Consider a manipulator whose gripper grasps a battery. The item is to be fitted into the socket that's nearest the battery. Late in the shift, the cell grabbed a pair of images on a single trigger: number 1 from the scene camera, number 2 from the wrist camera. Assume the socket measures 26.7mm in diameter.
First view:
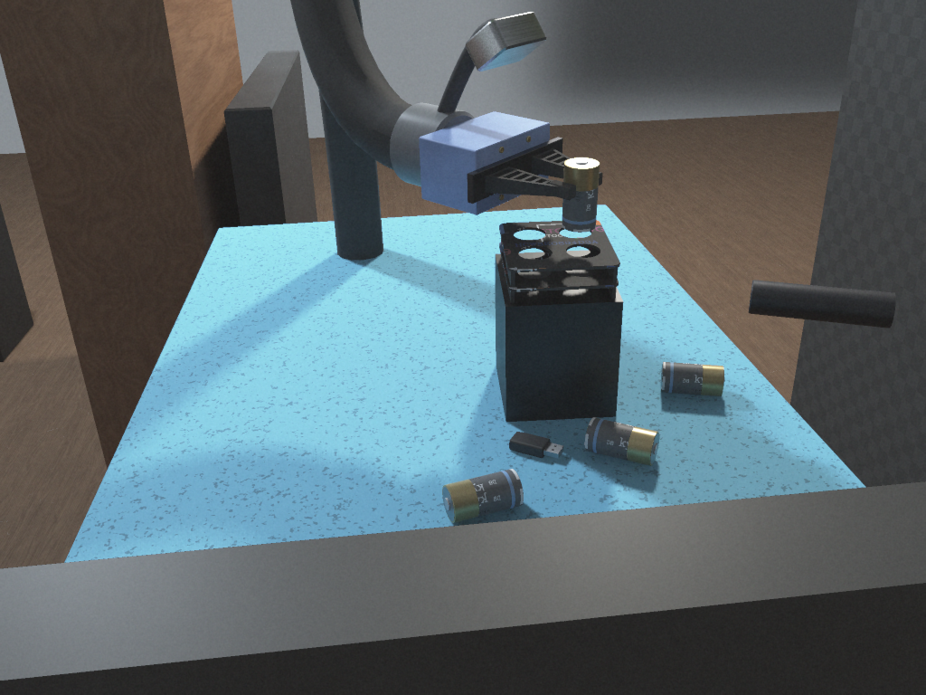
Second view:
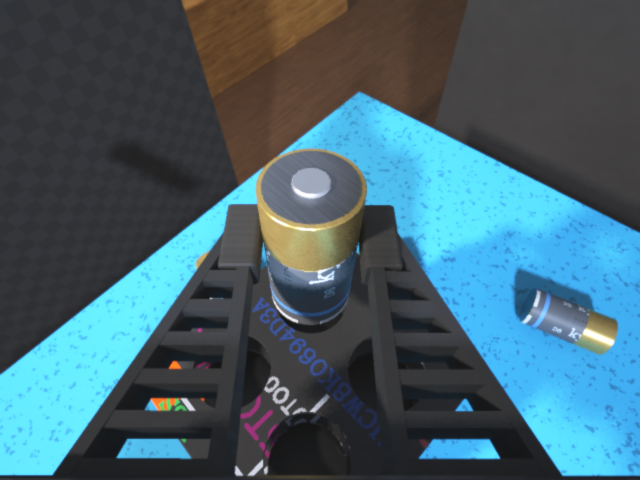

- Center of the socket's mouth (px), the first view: (583, 250)
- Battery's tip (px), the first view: (578, 226)
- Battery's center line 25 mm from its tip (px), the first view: (580, 195)
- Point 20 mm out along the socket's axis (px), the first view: (584, 226)
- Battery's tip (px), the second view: (310, 288)
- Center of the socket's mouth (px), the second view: (311, 300)
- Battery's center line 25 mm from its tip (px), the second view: (310, 246)
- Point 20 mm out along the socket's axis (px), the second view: (311, 273)
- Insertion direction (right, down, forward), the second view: [-0.01, 0.59, 0.81]
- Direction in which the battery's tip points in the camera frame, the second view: [-0.01, 0.59, 0.81]
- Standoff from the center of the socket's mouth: 18.9 mm
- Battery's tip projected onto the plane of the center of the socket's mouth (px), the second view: (310, 313)
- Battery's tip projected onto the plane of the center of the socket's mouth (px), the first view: (577, 248)
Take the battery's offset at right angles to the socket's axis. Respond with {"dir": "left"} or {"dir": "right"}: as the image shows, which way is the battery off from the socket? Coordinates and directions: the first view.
{"dir": "left"}
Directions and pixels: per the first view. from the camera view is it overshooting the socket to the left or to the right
to the left
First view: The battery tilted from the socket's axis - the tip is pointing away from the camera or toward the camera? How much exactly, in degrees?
0°
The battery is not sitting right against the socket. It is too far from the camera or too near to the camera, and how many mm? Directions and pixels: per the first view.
Too far from the camera, by 3.2 mm.
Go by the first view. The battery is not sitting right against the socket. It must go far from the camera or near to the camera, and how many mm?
Near to the camera, by 3.2 mm.
